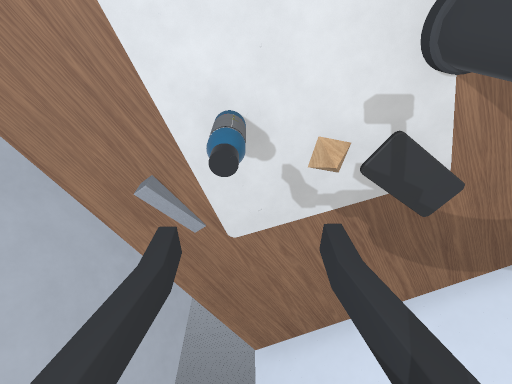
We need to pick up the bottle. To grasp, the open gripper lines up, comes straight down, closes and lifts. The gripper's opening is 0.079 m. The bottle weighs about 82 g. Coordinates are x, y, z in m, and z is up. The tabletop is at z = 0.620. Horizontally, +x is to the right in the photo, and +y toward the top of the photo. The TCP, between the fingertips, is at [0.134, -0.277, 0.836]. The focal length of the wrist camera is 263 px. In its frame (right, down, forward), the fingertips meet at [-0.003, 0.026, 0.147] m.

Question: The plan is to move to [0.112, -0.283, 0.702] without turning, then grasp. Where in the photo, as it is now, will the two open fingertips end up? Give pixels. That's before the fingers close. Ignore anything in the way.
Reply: [187, 150] and [266, 149]

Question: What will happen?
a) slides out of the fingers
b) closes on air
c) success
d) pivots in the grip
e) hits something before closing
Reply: c

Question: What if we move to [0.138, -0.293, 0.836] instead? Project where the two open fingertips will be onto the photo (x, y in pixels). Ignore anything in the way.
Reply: [190, 260] and [324, 257]

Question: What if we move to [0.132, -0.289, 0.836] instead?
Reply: [180, 255] and [316, 252]
